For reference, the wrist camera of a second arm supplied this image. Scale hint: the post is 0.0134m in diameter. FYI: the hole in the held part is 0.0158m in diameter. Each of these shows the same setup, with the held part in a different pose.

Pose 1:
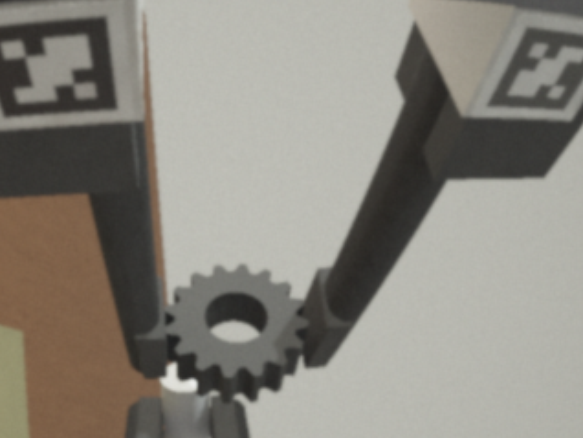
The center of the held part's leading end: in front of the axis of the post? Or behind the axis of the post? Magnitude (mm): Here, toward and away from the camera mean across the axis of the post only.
behind, 1.2 mm
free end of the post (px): [185, 376]
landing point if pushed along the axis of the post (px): [233, 373]
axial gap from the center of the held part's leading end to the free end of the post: 9.1 mm

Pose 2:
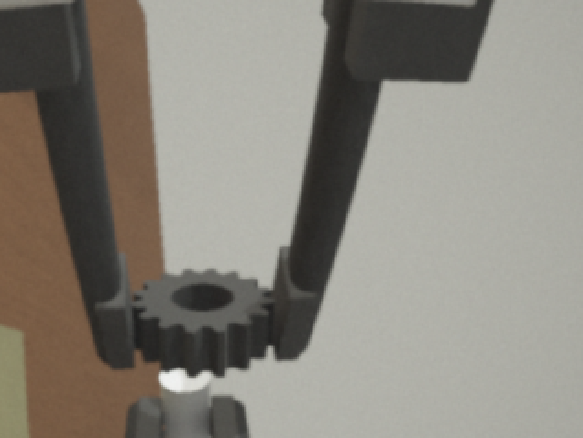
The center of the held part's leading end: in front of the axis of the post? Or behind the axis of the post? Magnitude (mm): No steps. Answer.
in front, 0.1 mm
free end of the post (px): [185, 376]
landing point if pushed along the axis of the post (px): [203, 376]
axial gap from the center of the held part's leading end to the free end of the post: 11.7 mm

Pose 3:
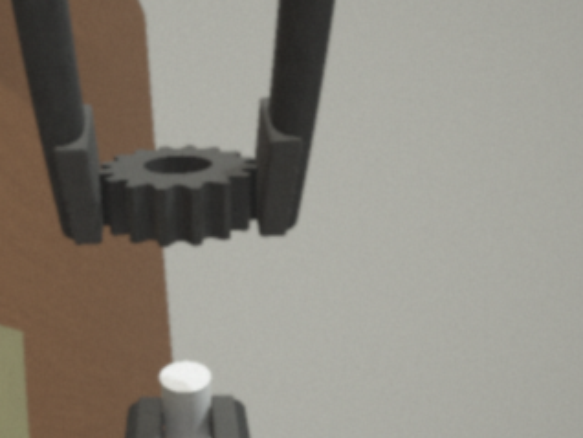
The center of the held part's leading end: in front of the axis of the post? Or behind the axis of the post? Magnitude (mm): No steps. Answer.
0.0 mm
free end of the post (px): [185, 376]
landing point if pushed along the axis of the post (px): [185, 376]
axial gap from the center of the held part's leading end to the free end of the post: 46.1 mm
